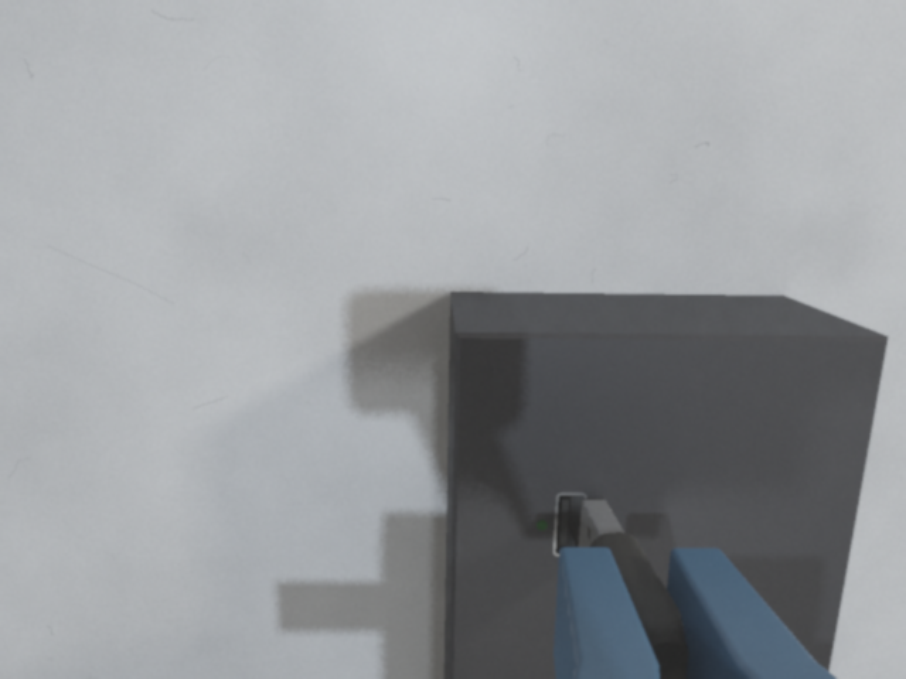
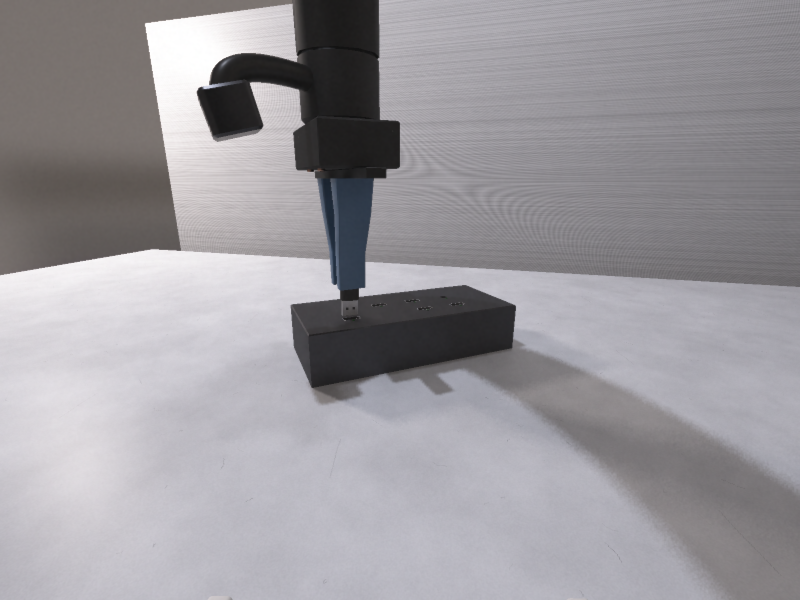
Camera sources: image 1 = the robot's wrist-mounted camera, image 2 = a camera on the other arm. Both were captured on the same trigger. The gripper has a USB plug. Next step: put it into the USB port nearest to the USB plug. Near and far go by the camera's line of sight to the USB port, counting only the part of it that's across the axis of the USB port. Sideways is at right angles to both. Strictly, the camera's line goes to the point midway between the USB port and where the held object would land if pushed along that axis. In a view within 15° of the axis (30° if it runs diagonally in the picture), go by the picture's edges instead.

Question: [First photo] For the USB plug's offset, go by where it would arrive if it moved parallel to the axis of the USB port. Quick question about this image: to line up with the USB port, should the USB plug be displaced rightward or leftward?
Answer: It should be displaced leftward.

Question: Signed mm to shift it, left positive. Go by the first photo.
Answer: 3.5 mm

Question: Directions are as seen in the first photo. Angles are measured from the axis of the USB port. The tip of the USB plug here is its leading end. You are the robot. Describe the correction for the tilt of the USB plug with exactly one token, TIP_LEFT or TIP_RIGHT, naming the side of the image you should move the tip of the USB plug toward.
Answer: TIP_RIGHT

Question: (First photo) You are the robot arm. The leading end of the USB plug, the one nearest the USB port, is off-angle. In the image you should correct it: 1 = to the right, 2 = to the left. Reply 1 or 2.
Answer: 1

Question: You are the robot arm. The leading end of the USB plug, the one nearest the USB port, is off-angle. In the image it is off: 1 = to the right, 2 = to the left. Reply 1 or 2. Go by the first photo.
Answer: 2

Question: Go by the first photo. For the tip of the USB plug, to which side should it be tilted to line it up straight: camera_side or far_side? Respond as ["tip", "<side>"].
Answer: ["tip", "far_side"]
